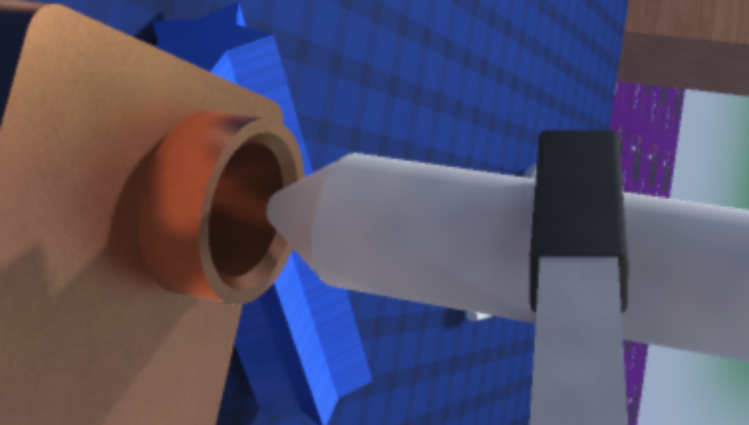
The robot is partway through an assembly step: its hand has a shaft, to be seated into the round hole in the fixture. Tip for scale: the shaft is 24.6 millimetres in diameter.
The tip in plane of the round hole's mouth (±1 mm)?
Yes
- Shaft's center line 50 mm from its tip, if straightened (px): (527, 249)
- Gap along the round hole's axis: 0.1 mm

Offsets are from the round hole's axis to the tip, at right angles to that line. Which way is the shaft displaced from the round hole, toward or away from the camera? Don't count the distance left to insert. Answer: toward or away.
away
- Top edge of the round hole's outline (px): (269, 144)
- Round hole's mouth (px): (256, 210)
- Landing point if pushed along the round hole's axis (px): (274, 207)
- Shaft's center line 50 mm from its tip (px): (527, 249)
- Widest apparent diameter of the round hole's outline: 137 px
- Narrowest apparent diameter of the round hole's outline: 73 px
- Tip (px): (275, 208)
